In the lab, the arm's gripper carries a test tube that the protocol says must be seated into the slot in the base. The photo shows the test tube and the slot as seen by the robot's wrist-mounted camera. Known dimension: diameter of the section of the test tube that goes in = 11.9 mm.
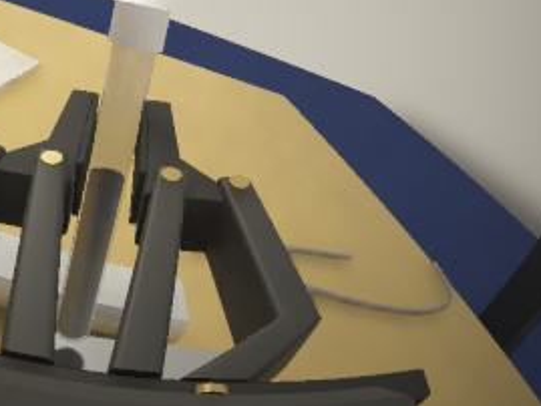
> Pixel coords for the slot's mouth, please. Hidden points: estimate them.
(65, 361)

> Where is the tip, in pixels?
(71, 331)

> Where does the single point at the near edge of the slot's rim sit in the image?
(63, 375)

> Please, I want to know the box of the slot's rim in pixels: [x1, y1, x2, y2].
[47, 347, 83, 375]

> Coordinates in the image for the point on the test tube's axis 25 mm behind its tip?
(84, 274)

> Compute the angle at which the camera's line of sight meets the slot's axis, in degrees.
35.3

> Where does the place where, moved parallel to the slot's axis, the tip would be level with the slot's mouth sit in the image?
(65, 362)

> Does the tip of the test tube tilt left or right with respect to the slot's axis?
left

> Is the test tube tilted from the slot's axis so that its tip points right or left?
left

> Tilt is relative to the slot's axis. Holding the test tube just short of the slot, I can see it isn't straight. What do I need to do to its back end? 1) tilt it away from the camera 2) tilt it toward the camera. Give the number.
2

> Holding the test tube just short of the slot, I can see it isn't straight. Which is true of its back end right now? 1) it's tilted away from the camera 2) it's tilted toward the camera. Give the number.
1

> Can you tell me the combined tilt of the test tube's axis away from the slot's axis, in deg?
10.2
